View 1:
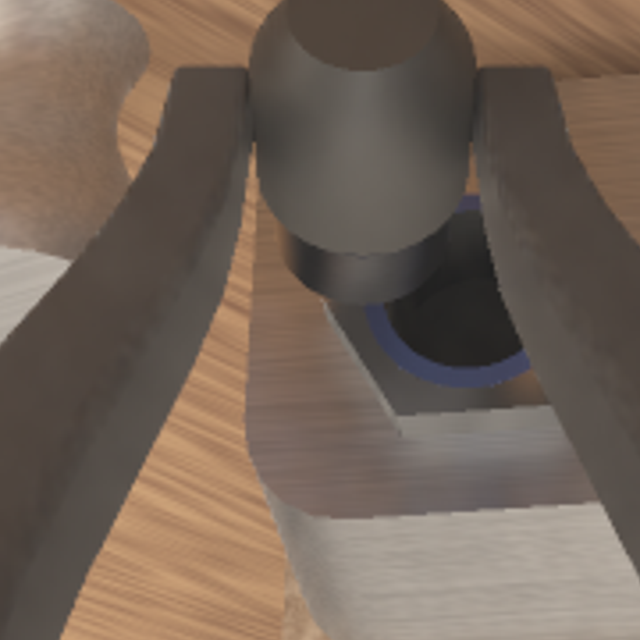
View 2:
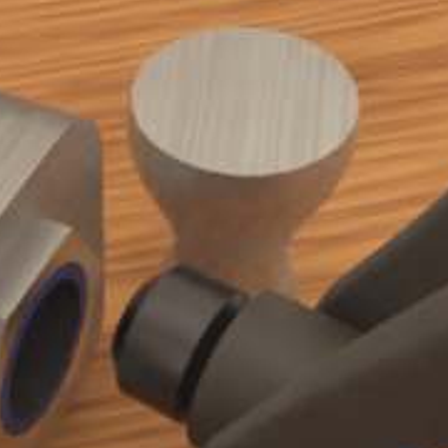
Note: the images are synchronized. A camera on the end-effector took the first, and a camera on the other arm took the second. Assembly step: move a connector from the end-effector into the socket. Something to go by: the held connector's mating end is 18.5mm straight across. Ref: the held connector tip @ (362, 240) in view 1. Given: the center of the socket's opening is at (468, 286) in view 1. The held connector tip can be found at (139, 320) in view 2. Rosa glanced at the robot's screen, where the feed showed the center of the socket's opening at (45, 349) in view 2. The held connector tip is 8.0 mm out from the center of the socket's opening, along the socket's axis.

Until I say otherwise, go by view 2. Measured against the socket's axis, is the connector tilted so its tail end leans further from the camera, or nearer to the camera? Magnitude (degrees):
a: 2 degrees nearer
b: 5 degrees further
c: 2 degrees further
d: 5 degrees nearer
d
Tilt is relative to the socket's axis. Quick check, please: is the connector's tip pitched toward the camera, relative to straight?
No
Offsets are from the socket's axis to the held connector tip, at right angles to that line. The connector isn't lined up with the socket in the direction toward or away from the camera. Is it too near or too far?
Too far
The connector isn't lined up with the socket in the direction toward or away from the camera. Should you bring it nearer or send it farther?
Nearer
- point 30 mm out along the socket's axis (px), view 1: (437, 115)
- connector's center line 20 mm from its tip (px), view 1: (362, 123)
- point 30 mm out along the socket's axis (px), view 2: (270, 435)
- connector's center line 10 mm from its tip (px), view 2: (206, 354)
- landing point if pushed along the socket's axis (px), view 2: (83, 300)
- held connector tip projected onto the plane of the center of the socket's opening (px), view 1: (372, 282)
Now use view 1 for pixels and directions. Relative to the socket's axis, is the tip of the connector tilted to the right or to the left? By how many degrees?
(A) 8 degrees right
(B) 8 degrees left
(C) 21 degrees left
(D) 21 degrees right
B
